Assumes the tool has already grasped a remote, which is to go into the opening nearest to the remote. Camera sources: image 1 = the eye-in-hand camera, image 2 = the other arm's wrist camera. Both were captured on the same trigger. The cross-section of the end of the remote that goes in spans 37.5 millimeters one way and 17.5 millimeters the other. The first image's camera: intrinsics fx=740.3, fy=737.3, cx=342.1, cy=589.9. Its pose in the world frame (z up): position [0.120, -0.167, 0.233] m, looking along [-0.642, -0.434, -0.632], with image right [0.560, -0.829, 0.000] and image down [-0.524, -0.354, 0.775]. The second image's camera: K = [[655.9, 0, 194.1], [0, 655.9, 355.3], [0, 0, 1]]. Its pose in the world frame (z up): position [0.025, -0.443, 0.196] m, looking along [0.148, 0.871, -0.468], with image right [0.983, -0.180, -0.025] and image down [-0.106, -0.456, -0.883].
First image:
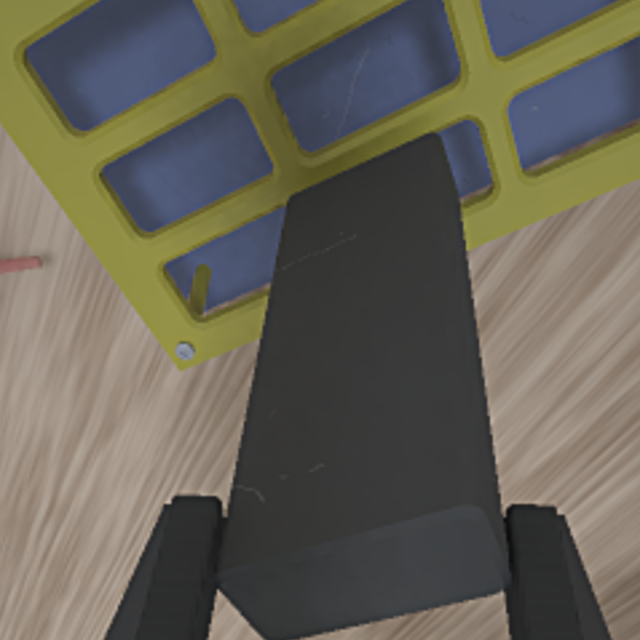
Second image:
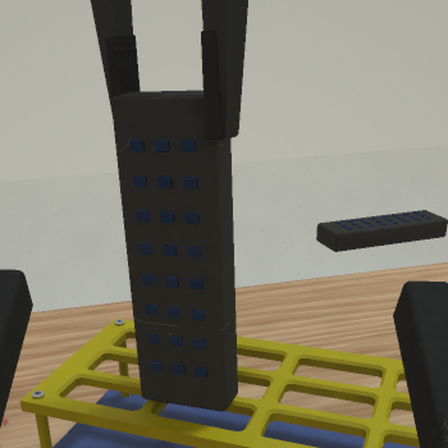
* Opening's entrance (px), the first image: (407, 195)
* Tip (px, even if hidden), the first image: (372, 200)
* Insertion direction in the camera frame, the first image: [0.00, -0.77, 0.63]
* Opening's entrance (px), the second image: (204, 409)
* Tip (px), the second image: (189, 396)
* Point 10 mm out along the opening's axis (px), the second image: (203, 388)
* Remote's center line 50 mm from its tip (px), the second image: (182, 281)
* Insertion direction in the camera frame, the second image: [0.02, 0.88, 0.47]
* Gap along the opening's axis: 2.9 mm
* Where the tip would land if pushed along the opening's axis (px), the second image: (190, 402)
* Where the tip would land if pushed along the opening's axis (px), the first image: (372, 194)
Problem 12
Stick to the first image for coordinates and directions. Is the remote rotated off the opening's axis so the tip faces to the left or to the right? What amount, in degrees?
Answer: Right, 2°
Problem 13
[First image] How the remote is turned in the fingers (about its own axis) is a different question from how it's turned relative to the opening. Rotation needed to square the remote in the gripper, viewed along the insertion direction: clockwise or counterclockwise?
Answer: Clockwise
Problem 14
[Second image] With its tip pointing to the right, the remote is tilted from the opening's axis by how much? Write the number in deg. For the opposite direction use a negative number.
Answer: +2
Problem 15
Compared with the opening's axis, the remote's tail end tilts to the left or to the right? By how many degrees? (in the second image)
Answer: Left, 2°
